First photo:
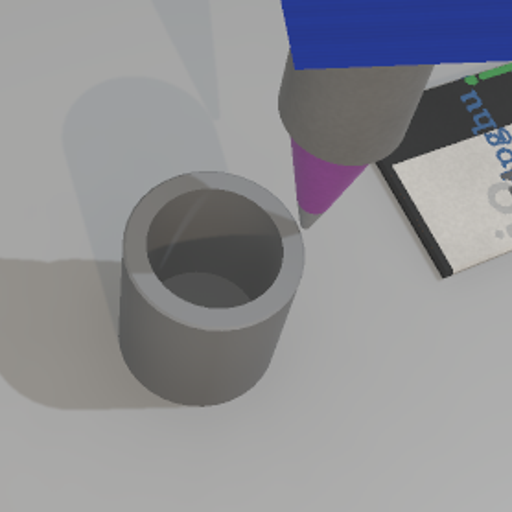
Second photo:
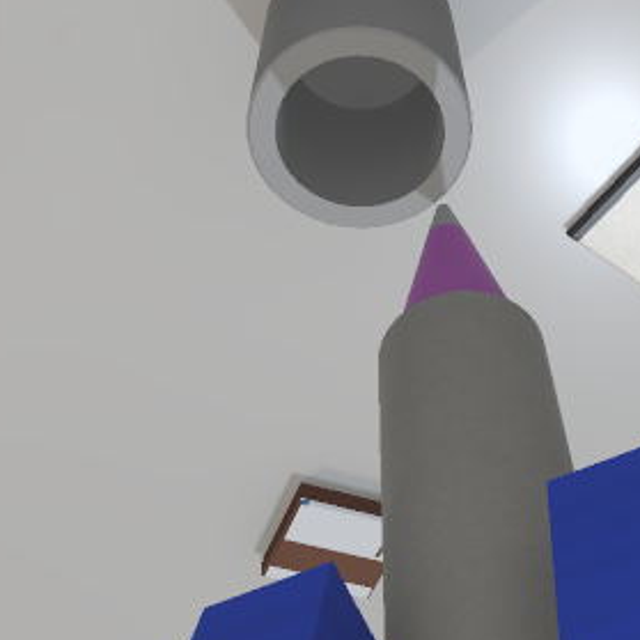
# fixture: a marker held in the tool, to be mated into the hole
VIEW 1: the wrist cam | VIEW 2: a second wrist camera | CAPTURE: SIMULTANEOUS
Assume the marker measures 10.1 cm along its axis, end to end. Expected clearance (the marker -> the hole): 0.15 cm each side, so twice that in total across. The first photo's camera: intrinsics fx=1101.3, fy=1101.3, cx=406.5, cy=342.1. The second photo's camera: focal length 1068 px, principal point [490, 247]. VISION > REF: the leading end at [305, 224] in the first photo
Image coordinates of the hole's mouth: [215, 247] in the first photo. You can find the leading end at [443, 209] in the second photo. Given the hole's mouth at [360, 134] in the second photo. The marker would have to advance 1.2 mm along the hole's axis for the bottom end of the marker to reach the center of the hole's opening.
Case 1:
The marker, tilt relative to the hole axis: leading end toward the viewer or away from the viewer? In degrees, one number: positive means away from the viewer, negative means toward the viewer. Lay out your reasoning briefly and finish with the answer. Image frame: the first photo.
If it were straight, the marker would be seen about 31° from end-on
It's seen about 31° from end-on
Its tail end leans 31 - 31 = 0°
Answer: 0

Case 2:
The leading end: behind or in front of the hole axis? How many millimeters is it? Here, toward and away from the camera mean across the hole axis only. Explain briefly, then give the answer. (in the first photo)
The first photo: leading end at [305, 224], hole at [215, 247]
The second photo: leading end at [443, 209], hole at [360, 134]
Let g be the gap along the axis, d the offset away from the first photo's camera, and s the offset to the right in the first photo
s ≈ 11.4 mm
In the first photo it looks 6.0 mm out along the axis: 0.49 g + 0.87 d - 0.06 s = 6.0
In the second photo it looks 8.7 mm out along the axis: 0.45 g - 0.23 d + 0.86 s = 8.7
Solving: g = 1.1 mm, d = 7.0 mm
Answer: 7.0 mm behind
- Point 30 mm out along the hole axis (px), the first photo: [240, 125]
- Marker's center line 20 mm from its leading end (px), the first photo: [331, 147]
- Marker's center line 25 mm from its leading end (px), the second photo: [459, 338]
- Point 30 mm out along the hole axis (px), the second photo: [360, 286]
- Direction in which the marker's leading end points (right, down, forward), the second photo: [-0.10, -0.54, 0.83]
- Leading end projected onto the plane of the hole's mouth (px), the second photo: [442, 204]
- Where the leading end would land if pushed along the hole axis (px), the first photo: [304, 228]

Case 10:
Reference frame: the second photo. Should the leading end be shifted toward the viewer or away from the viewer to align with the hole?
Toward

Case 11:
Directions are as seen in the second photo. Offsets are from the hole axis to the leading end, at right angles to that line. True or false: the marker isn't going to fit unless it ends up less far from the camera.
True
